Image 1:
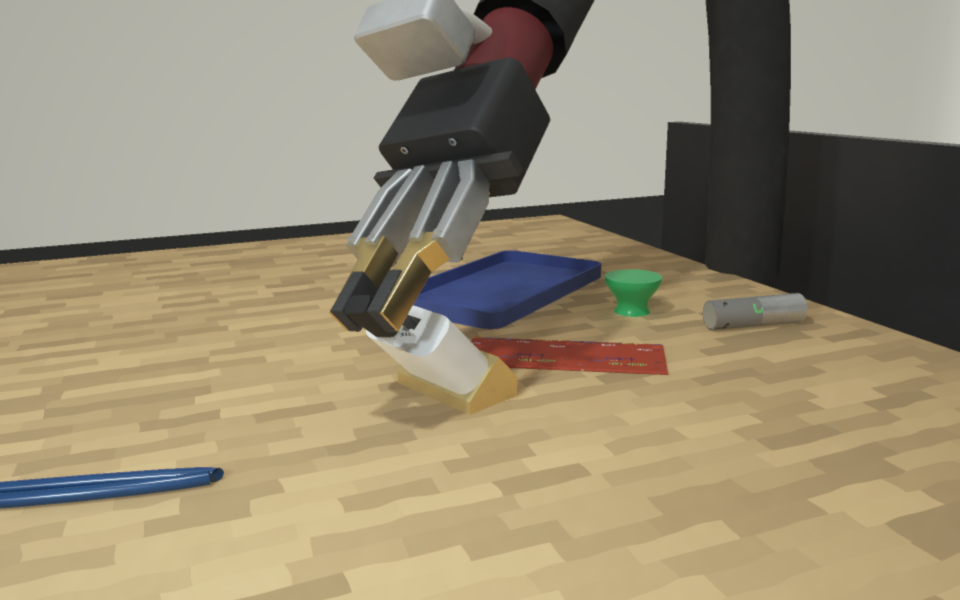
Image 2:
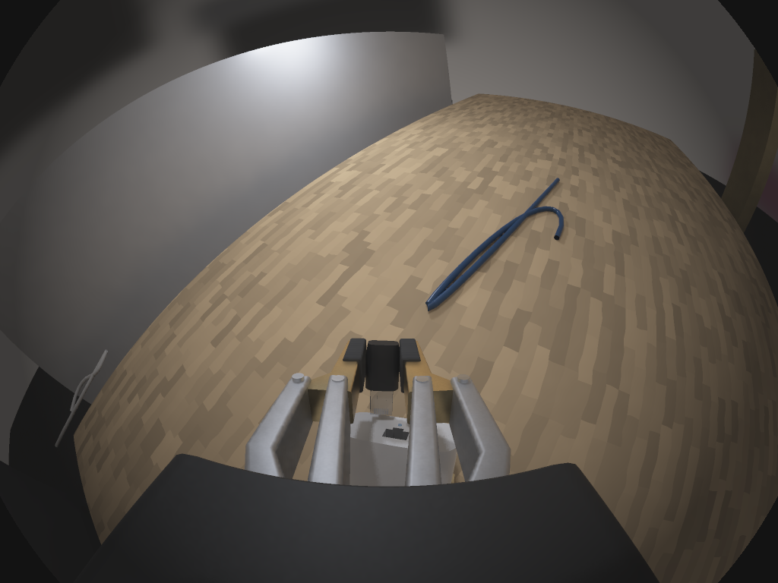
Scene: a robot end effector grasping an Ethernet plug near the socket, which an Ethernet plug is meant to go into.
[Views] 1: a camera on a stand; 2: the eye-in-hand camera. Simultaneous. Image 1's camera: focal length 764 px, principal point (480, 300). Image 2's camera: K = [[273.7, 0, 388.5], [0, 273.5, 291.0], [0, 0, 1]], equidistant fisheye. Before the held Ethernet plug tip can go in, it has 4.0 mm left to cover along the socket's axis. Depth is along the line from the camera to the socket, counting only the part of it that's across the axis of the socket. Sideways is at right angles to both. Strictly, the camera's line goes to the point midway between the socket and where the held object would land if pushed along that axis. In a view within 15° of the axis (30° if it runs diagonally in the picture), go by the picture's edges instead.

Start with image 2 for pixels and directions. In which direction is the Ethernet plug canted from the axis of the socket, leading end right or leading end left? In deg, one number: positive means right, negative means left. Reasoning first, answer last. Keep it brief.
Leading end at (381, 412)
30 mm back along its center line: (382, 360)
If it were straight, that would be at (381, 361)
The difference has a component of 1.1 px right
At about 2.0 px/mm, that's 1.1 / 2.0 = 0.6 mm
Its tail end leans asin(0.6 / 30) = 1° that way, so its leading end points left
Final answer: -1
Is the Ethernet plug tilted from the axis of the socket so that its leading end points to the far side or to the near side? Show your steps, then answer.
Leading end at (381, 412)
30 mm back along its center line: (382, 360)
If it were straight, that would be at (381, 361)
The difference has a component of 1.6 px to the far side
At about 0.71 px/mm, that's 1.6 / 0.71 = 2.3 mm
Its tail end leans asin(2.3 / 30) = 4° that way, so its leading end points to the near side
Final answer: near side
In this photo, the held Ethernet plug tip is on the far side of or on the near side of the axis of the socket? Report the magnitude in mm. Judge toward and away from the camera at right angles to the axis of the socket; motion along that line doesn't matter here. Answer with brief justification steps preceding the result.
Image 2: leading end at (381, 412), socket at (395, 434)
Image 1: leading end at (406, 341), socket at (410, 322)
Let g be the gap along the axis, d the offset away from image 2's camera, and s the offset to the right in image 2
s ≈ -7.8 mm
In image 2 it looks 11.9 mm out along the axis: 0.8 g + 0.59 d + 0.02 s = 11.9
In image 1 it looks -5.6 mm out along the axis: 0.79 g - 0.31 d + 0.53 s = -5.6
Solving: g = 4.0 mm, d = 15.0 mm
Final answer: 15.0 mm to the far side
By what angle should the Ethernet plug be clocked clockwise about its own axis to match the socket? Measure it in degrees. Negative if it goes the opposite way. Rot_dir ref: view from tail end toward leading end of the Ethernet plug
15
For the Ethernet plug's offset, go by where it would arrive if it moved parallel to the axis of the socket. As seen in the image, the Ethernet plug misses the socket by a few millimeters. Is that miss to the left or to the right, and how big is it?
To the left, 7.8 mm
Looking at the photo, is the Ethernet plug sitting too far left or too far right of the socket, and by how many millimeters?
Too far left, 7.8 mm
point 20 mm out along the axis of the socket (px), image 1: (388, 301)
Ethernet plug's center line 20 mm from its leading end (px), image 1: (382, 323)
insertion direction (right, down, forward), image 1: [0.51, 0.56, 0.65]
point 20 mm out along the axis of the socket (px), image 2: (397, 400)
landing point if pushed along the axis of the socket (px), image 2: (381, 418)
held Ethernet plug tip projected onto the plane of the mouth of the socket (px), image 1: (411, 345)
